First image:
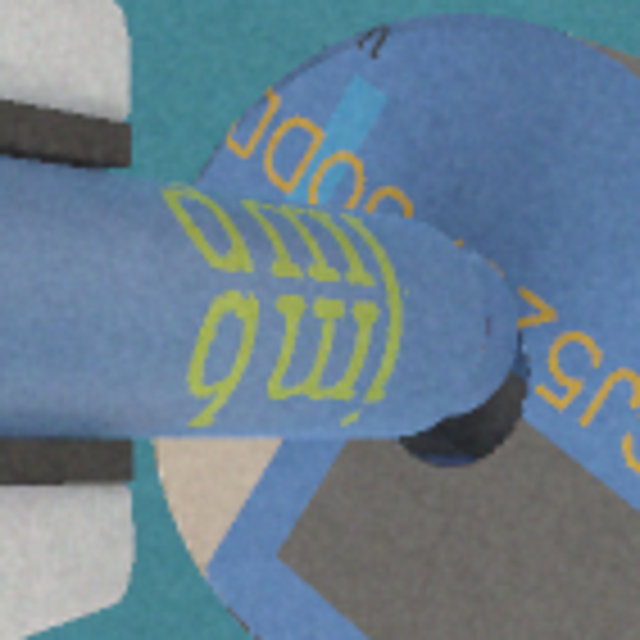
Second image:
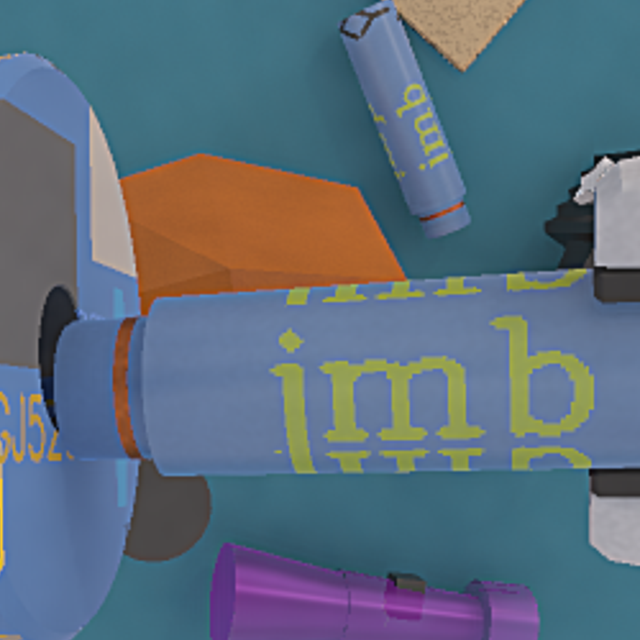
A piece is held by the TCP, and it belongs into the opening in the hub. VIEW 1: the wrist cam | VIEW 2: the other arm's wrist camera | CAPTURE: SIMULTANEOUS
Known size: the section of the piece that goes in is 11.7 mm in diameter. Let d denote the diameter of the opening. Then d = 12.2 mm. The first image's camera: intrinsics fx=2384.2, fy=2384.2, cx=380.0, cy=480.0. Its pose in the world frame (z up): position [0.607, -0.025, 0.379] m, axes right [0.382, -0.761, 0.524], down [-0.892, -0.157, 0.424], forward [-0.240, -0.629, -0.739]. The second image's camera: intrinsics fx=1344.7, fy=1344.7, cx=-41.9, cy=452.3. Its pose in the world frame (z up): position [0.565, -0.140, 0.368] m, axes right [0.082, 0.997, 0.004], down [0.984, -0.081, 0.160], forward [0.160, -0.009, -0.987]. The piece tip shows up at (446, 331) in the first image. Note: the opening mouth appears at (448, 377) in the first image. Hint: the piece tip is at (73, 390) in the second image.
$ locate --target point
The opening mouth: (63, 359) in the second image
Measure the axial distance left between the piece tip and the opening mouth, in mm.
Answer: 0.2

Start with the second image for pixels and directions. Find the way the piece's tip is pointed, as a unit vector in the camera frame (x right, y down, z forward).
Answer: [-0.93, 0.02, 0.37]

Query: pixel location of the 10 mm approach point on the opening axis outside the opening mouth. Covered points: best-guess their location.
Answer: (182, 354)

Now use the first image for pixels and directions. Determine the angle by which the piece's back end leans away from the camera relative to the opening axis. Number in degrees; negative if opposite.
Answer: 1

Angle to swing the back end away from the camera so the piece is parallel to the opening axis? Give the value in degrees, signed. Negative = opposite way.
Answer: -1

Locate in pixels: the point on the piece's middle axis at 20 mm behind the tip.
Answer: (286, 319)

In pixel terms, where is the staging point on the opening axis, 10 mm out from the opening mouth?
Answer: (375, 374)

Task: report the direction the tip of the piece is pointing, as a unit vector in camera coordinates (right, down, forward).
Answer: [0.52, -0.02, 0.85]

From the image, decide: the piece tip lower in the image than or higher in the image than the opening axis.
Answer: Higher

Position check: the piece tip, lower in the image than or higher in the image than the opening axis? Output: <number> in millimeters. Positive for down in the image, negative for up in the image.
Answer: -3.1

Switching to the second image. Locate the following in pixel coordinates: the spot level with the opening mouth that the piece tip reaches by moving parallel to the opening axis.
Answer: (71, 391)

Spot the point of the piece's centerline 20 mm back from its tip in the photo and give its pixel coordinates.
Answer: (317, 380)

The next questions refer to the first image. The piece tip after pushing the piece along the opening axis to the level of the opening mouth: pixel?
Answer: (448, 331)
